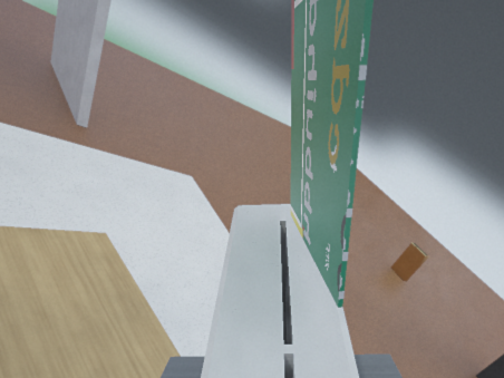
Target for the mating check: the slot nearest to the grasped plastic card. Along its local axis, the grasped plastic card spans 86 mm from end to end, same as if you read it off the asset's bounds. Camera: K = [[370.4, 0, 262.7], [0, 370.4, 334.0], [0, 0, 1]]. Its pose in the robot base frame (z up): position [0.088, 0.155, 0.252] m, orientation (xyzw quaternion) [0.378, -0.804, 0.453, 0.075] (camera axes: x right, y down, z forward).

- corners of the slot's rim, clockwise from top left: [280, 221], [285, 221], [292, 342], [283, 342]
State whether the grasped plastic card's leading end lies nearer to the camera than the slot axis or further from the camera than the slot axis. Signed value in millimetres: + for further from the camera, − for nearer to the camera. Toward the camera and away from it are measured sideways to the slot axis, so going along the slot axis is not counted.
0
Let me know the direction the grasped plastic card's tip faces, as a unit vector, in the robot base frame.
[-0.45, -0.22, -0.86]
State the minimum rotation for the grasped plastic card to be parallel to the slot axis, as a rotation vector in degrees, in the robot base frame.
[-4, -3, 3]
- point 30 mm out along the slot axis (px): [285, 132]
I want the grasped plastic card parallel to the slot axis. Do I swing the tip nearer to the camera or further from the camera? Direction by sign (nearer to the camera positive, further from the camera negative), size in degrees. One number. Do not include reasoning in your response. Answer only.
-6.3
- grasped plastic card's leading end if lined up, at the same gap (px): [285, 249]
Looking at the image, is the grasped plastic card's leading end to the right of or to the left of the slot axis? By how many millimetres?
6 mm right
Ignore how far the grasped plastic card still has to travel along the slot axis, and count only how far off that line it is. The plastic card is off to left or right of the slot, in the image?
Right
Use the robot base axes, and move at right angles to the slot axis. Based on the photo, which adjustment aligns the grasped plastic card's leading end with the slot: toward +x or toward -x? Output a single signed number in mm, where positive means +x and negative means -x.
4
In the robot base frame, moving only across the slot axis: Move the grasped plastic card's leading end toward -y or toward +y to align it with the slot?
+y
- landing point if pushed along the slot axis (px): [309, 268]
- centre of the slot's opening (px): [285, 268]
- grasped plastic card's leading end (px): [309, 250]
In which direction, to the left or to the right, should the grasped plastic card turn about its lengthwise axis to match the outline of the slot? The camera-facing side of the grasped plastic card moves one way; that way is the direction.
left
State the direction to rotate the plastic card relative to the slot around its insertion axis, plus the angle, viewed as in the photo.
clockwise, 6.8°
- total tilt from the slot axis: 6.3 degrees
